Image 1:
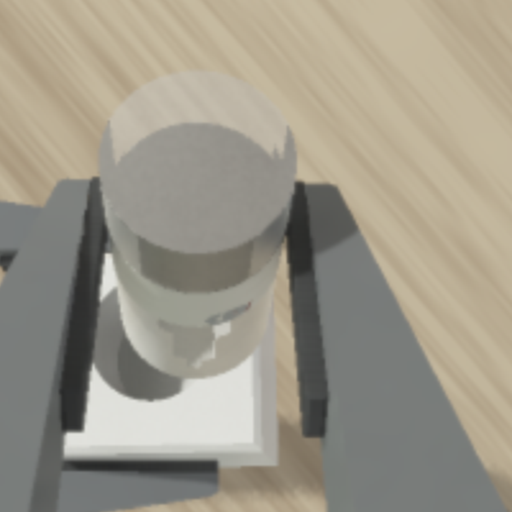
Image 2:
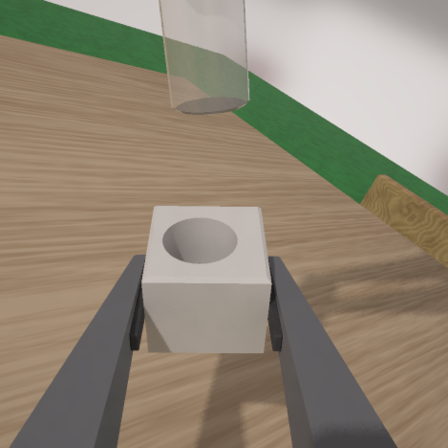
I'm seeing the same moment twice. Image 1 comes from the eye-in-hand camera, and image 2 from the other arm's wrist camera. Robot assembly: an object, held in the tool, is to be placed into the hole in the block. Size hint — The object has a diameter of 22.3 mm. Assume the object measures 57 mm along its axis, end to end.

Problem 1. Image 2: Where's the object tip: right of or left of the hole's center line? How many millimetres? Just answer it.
right, 2.8 mm
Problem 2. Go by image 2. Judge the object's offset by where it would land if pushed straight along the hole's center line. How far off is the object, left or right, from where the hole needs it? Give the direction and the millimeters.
2.8 mm right
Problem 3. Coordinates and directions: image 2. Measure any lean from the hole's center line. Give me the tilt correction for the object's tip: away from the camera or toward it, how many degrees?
Away from the camera, 9.2°
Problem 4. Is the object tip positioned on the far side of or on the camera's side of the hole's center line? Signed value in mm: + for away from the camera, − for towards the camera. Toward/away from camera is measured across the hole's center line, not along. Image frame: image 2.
+13.8
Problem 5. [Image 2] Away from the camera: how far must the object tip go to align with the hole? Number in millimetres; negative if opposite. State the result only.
-13.8
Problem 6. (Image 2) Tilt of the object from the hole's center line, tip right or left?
right
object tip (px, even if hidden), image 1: (195, 308)
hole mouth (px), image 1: (150, 336)
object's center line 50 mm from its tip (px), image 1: (197, 182)
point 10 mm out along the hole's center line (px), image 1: (140, 326)
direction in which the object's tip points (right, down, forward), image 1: [0.01, 0.40, 0.92]
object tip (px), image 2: (210, 105)
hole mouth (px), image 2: (200, 239)
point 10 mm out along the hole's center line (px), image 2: (200, 212)
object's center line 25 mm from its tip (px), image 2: (202, 9)
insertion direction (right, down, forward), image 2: [-0.02, 0.80, 0.60]
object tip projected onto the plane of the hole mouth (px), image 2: (209, 213)
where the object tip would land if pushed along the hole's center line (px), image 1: (227, 349)
